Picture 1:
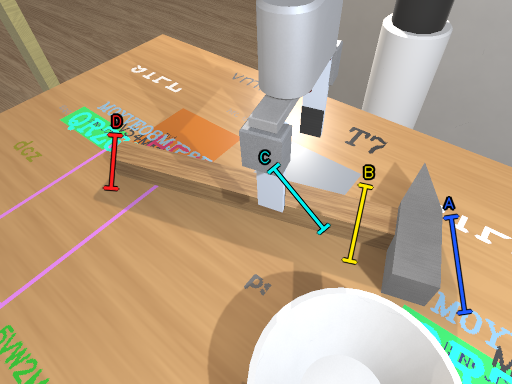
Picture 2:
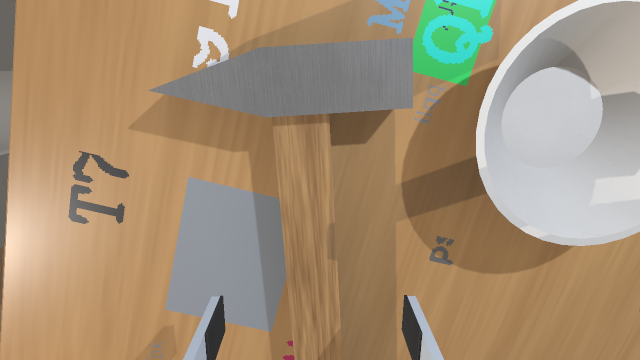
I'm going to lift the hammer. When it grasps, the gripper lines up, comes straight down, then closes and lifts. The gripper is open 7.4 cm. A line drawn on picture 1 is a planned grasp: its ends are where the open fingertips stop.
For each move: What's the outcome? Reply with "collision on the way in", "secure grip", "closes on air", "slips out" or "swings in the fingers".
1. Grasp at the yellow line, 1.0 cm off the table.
secure grip
